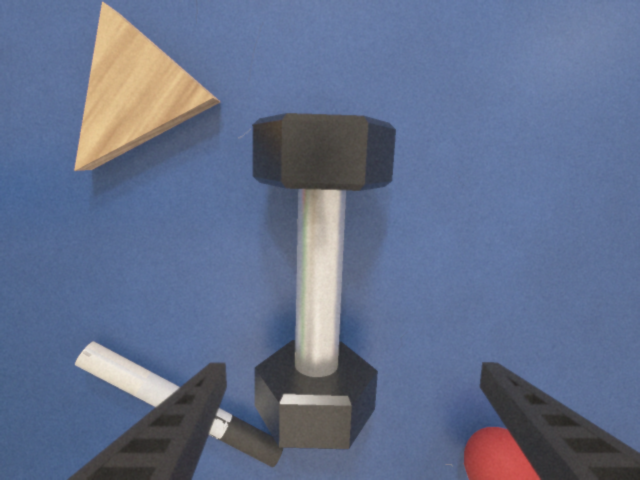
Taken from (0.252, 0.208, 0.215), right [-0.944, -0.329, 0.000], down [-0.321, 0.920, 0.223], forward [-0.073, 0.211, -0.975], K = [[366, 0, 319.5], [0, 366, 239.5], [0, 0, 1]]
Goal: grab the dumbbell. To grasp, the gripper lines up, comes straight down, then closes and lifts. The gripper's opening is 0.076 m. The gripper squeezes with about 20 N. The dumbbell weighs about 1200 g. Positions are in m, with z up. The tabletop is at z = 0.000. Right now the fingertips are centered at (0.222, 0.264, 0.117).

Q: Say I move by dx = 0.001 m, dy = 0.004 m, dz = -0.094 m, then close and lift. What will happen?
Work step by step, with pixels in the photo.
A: Open fingertips: (264, 280) and (402, 280)
Their height above the table: 0.023 m
Way in: clear.
The fingers overlap it by 0.019 m from their tips.
Width at the pads: 0.023 m
Once gripped, the pads press on it head-on.
Weight: about 1200 g
Center of mass: (319, 279), 0.003 m horizontally from the middle of where it's gripped
The pads can hold that.
Answer: It's held firmly, and lifts cleanly.

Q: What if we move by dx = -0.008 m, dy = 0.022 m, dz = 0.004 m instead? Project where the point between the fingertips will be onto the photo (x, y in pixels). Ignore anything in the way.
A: (355, 453)

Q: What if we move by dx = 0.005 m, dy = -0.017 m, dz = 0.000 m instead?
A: (358, 318)

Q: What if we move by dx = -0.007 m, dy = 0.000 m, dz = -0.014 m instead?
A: (369, 356)

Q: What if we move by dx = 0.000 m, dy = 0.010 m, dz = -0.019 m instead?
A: (338, 367)

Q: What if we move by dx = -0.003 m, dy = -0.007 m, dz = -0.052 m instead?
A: (354, 293)

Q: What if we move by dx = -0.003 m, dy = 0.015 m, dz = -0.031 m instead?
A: (340, 362)

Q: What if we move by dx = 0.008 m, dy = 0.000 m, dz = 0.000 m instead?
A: (328, 366)

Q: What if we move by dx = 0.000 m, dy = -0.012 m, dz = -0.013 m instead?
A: (364, 319)
